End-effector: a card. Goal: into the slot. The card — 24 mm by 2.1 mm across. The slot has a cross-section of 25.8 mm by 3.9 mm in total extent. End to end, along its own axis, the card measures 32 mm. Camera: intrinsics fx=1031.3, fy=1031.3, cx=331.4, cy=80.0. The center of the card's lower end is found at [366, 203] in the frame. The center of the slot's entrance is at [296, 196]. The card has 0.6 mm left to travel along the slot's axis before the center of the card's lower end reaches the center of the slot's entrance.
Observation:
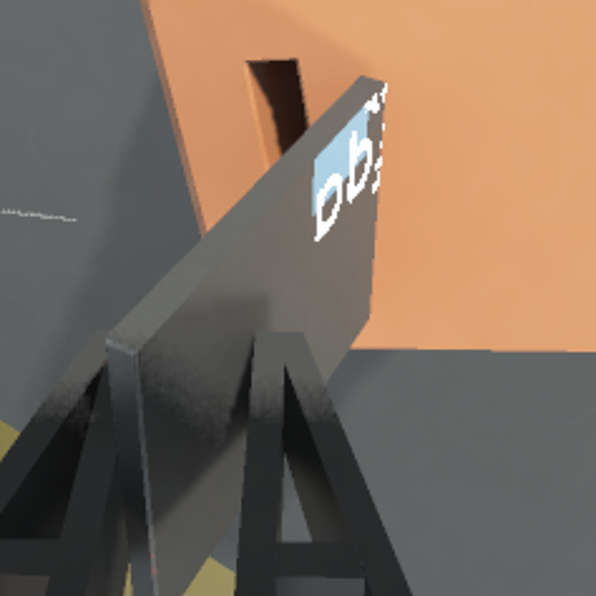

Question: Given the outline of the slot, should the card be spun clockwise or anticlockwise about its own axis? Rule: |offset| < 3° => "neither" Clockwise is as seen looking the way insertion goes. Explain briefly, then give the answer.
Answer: Across its leading end, its midline runs from [355, 200] to [378, 207]
Matched to the slot, that would run from [355, 201] to [378, 205]
So it's rolled about 10° clockwise
=> anticlockwise
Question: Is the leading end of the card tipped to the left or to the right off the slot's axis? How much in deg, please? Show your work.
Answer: Leading end at [366, 203]
30 mm back along its center line: [153, 473]
If it were straight, that would be at [295, 523]
The difference has a component of 150.5 px to the left
At about 17.11 px/mm, that's 150.5 / 17.11 = 8.8 mm
Its back end leans asin(8.8 / 30) = 17° that way, so its leading end points to the right
=> 17° right
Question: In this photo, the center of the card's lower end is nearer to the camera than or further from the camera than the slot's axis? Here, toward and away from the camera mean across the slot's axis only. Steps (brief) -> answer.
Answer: Leading end at [366, 203], slot at [296, 196]
Gap along the axis ≈ 0.6 mm
Pushed straight in, it lands at [367, 199]
Its miss has a component of 16.5 px nearer to the camera
Scale that way ≈ 9.45 px/mm
Offset = 16.5 / 9.45 = 1.7 mm
=> nearer
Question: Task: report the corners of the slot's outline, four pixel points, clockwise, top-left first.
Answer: [246, 63], [294, 61], [341, 312], [298, 312]
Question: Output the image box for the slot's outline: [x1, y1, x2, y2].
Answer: [246, 61, 341, 312]
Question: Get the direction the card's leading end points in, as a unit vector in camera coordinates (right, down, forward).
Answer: [0.45, -0.44, 0.78]
